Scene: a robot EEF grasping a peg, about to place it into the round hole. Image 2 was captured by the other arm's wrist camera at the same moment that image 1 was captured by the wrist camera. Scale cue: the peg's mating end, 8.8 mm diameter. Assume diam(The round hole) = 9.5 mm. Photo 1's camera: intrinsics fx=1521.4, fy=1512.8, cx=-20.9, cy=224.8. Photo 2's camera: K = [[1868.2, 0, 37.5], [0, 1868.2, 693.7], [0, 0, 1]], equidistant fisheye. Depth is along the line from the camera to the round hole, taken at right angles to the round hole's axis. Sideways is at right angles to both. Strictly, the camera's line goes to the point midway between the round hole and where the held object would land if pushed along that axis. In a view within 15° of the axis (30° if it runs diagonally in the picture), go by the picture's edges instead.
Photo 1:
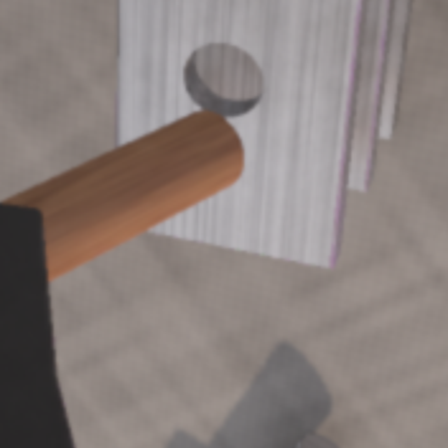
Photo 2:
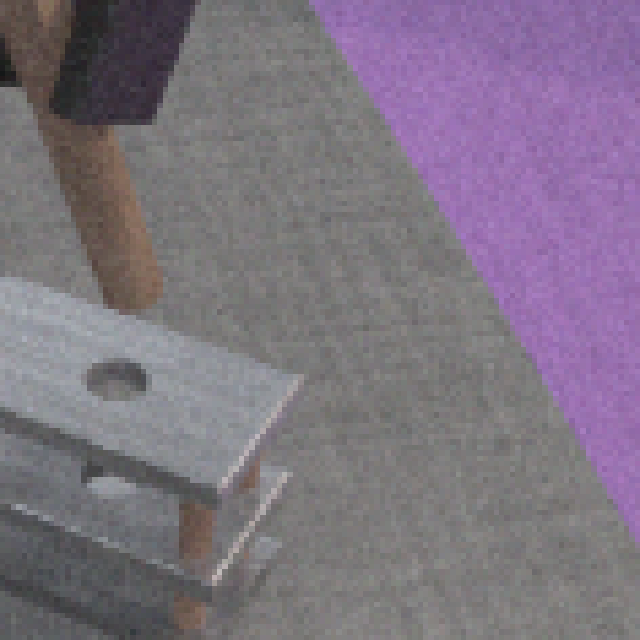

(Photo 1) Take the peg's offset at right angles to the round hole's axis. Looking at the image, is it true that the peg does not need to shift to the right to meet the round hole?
Yes

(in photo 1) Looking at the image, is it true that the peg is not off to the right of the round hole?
No

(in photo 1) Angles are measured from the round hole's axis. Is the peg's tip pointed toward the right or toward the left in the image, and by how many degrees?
Toward the right, 20°
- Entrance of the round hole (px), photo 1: [223, 80]
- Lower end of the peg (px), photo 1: [210, 150]
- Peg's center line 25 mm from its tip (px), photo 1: [53, 227]
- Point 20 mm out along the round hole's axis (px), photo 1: [167, 163]
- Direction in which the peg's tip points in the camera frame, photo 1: [0.69, -0.33, 0.64]
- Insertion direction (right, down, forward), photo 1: [0.41, -0.51, 0.76]
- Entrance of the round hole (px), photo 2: [116, 380]
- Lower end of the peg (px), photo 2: [132, 288]
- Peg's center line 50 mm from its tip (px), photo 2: [43, 37]
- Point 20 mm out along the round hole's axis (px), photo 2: [120, 268]
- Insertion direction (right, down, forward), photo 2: [0.00, 0.65, 0.76]
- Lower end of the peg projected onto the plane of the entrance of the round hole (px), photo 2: [129, 369]
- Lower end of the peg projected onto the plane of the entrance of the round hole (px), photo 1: [248, 88]
